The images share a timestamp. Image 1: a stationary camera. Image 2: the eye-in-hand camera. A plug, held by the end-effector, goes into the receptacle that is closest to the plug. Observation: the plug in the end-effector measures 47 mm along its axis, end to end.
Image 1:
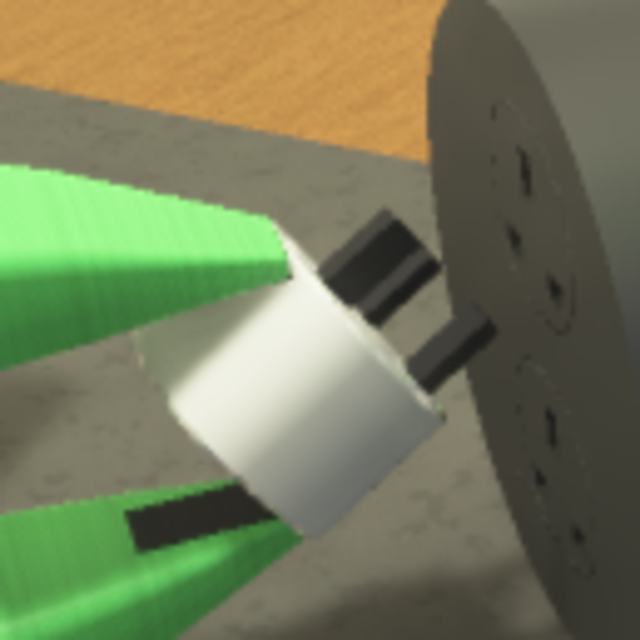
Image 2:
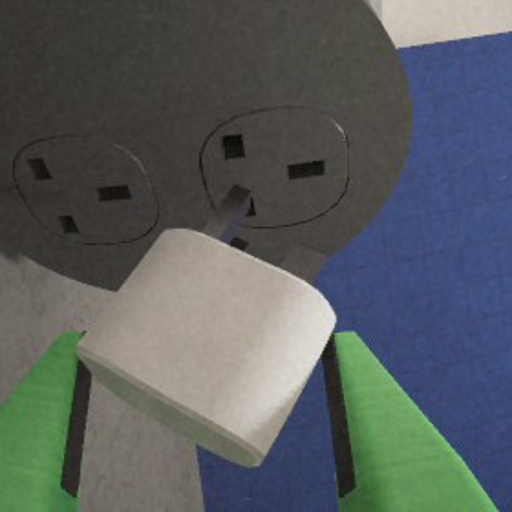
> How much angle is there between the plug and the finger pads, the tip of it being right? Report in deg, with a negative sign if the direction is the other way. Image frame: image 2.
30
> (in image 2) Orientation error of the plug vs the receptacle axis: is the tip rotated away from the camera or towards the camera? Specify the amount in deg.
3 deg towards
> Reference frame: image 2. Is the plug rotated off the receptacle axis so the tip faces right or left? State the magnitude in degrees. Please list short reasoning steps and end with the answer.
Tip at [279, 237]
30 mm back along its center line: [212, 348]
If it were straight, that would be at [293, 356]
The difference has a component of 80.5 px left
At about 5.14 px/mm, that's 80.5 / 5.14 = 15.7 mm
Its tail end leans asin(15.7 / 30) = 32° that way, so its tip points right
So: 32 deg right
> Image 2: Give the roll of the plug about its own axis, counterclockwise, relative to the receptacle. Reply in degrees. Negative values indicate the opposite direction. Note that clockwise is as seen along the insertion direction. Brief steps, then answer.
Across its tip, its midline runs from [235, 218] to [326, 257]
Matched to the receptacle, that would run from [235, 222] to [326, 252]
So it's rolled about 10° clockwise
So: -10
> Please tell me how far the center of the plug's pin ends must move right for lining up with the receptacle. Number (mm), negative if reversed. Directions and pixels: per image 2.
1.2
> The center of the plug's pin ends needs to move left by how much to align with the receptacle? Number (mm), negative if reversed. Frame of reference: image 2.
-1.2
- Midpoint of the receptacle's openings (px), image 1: [530, 216]
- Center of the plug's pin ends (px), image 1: [429, 251]
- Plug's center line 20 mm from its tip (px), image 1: [340, 331]
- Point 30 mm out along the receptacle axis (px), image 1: [360, 254]
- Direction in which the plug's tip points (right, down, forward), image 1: [0.74, -0.67, 0.00]
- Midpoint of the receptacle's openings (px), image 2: [276, 174]
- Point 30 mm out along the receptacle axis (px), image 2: [289, 273]
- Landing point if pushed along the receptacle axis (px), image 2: [272, 179]
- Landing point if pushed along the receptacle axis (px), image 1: [534, 227]
